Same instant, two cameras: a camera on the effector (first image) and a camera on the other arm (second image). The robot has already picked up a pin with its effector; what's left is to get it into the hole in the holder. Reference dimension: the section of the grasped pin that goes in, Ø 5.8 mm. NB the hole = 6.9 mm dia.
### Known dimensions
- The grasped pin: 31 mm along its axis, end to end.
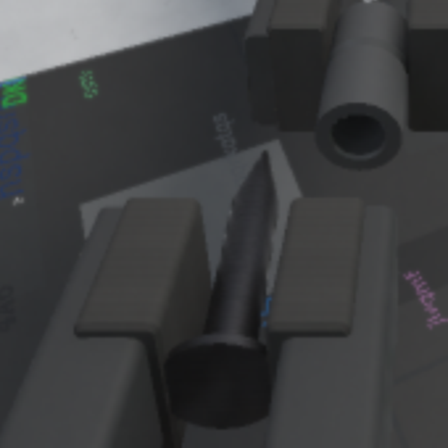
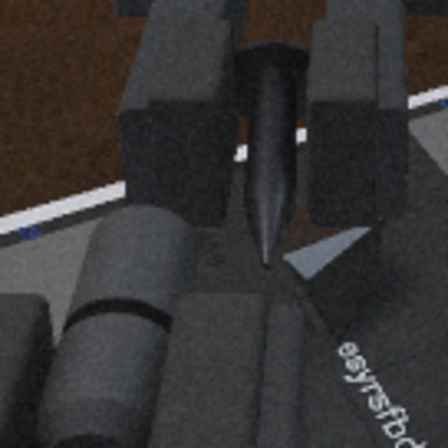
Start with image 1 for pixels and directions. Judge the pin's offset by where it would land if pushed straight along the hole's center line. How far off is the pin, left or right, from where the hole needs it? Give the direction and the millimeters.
11.5 mm left
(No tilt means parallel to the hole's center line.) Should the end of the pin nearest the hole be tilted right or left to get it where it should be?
right
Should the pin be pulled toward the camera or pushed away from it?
pulled
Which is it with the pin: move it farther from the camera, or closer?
Move it closer to the camera, 4.9 mm.
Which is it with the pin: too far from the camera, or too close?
Too far from the camera, 4.9 mm.
